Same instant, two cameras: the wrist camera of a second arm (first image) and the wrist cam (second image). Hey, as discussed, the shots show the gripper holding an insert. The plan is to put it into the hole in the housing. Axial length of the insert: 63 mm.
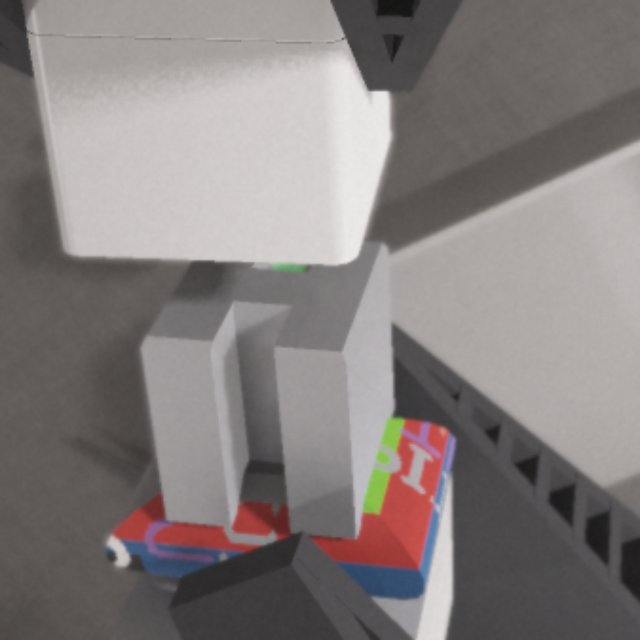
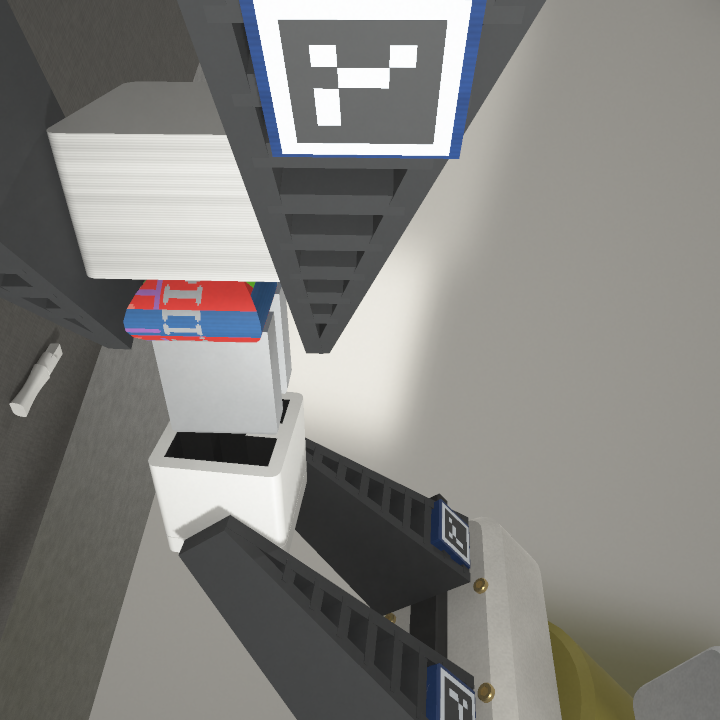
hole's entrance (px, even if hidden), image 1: [240, 186]
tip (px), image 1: [271, 286]
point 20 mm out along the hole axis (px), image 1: [254, 334]
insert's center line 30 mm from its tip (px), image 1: [289, 488]
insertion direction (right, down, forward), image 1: [0.01, -0.90, -0.43]
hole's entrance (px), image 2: [230, 426]
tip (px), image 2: [236, 401]
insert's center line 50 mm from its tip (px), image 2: [203, 181]
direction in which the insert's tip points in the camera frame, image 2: [0.00, 0.82, 0.57]
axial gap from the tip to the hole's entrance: 10.7 mm
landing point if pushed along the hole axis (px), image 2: [240, 437]
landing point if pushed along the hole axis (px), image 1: [264, 203]
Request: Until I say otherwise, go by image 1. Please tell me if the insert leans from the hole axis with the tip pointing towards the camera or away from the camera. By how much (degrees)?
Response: towards, 1°
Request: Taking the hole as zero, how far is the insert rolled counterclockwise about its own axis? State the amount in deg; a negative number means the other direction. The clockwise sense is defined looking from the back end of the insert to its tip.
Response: 4
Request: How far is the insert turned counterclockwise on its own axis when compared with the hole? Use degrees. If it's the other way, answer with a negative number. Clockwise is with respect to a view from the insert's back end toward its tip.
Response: 4
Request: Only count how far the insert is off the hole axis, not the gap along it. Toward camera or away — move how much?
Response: 4.2 mm away from the camera.
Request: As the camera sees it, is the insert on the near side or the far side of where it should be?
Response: the near side
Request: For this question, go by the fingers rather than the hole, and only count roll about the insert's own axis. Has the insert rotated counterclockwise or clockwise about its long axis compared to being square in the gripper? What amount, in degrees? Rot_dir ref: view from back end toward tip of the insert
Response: 0°
